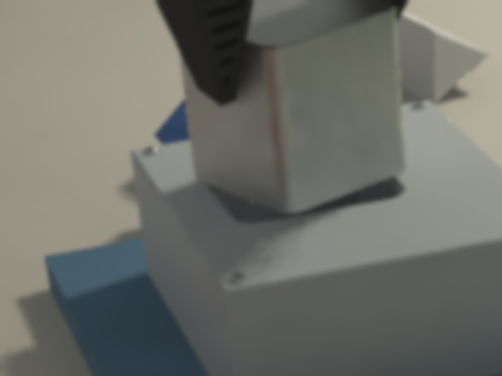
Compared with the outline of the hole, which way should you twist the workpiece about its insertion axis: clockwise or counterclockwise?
Twist it clockwise.
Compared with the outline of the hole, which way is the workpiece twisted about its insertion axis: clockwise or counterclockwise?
It's twisted counterclockwise.
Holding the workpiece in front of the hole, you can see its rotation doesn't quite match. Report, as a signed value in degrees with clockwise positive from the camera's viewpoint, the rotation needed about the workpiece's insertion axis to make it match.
+23.5 degrees
